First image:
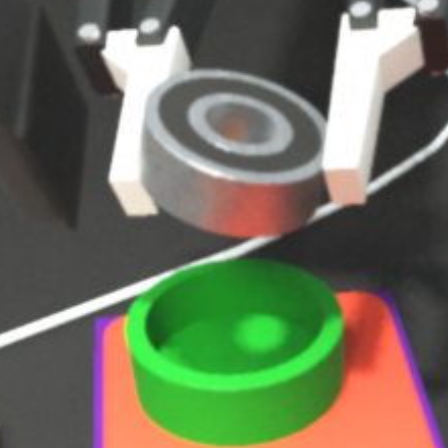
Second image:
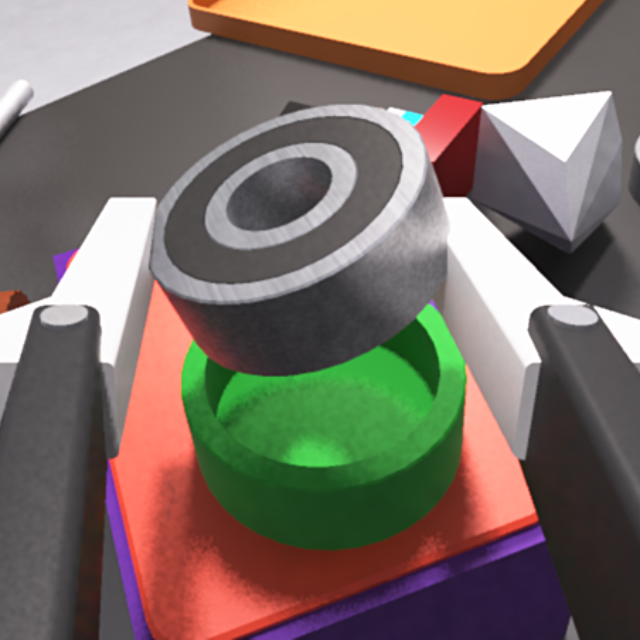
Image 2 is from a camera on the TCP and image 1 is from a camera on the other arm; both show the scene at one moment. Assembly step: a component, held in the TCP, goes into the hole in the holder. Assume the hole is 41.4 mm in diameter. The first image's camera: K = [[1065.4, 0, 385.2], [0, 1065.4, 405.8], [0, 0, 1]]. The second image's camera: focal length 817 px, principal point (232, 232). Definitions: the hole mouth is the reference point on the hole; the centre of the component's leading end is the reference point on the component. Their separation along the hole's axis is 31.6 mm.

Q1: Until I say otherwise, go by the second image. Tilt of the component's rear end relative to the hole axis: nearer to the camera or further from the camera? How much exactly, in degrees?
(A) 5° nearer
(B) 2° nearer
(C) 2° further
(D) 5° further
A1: C
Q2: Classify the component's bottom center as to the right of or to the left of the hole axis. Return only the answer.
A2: right
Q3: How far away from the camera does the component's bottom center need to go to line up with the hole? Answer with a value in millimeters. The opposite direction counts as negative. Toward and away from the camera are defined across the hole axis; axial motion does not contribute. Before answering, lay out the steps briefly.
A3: The second image: bottom at (313, 265), hole at (319, 365)
The first image: bottom at (229, 177), hole at (235, 318)
Let g be the gap along the axis, d the offset away from the second image's camera, and s the offset to the right in the second image
s ≈ 0.7 mm
In the second image it looks 14.2 mm out along the axis: 0.65 g + 0.76 d = 14.2
In the first image it looks 30.3 mm out along the axis: 0.8 g - 0.57 d + 0.16 s = 30.3
Solving: g = 31.7 mm, d = -8.4 mm
So: 8.4
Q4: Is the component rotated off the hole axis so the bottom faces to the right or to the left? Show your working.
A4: Bottom at (313, 265)
10 mm back along its center line: (288, 214)
If it were straight, that would be at (307, 211)
The difference has a component of 19.3 px to the left
At about 7.33 px/mm, that's 19.3 / 7.33 = 2.6 mm
Its rear end leans asin(2.6 / 10) = 15° that way, so its bottom points to the right
So: right
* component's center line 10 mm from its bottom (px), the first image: (238, 138)
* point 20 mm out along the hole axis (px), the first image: (228, 244)
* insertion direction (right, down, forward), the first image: [-0.02, 0.75, 0.66]
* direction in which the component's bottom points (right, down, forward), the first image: [-0.28, 0.67, 0.69]
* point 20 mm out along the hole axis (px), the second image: (310, 284)
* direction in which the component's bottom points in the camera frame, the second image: [0.39, 0.73, 0.56]
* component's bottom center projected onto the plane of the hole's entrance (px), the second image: (327, 403)
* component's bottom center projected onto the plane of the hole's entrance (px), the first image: (239, 296)
